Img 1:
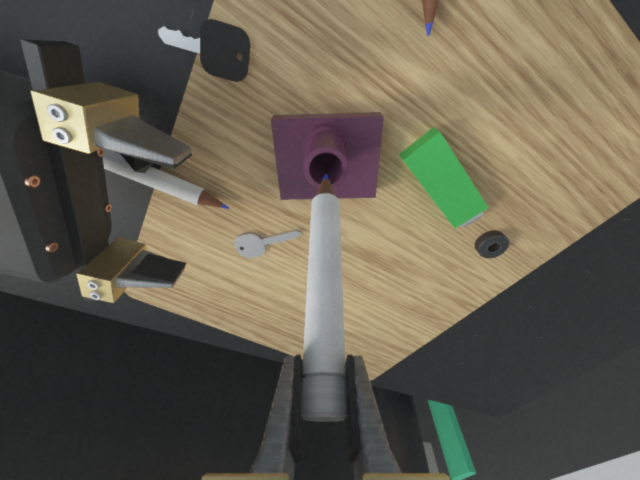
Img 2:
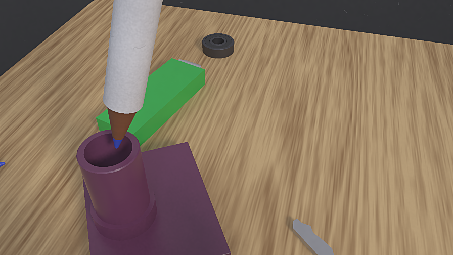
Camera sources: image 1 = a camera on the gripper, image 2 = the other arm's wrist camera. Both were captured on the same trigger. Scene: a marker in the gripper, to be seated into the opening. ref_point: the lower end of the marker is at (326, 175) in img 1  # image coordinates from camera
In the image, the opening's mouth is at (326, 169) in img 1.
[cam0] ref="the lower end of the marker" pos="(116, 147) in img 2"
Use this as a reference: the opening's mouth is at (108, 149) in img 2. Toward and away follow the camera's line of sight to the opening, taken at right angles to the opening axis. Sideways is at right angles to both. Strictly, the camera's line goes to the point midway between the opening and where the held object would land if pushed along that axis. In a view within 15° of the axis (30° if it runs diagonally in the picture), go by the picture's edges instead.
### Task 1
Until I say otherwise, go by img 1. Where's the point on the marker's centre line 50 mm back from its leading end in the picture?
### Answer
(325, 252)
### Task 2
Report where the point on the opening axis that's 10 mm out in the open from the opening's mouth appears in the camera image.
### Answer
(326, 177)
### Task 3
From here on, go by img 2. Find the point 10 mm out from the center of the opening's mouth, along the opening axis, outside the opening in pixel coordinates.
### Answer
(102, 129)
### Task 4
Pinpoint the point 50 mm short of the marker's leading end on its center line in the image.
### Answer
(134, 24)
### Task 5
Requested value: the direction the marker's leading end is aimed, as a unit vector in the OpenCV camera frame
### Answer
[-0.28, 0.75, 0.60]
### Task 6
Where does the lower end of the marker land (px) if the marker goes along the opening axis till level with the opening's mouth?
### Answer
(116, 147)
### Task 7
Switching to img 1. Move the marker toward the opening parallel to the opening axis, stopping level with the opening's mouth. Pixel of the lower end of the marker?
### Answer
(325, 174)
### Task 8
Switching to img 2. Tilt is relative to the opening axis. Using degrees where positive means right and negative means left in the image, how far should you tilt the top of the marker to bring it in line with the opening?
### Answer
-16°
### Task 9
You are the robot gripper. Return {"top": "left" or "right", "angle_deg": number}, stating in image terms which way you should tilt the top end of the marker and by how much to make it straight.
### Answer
{"top": "left", "angle_deg": 16}
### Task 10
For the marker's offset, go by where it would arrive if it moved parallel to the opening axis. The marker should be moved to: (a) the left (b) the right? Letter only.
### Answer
a
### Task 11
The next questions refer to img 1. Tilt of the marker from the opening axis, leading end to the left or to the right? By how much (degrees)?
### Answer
Right, 1°
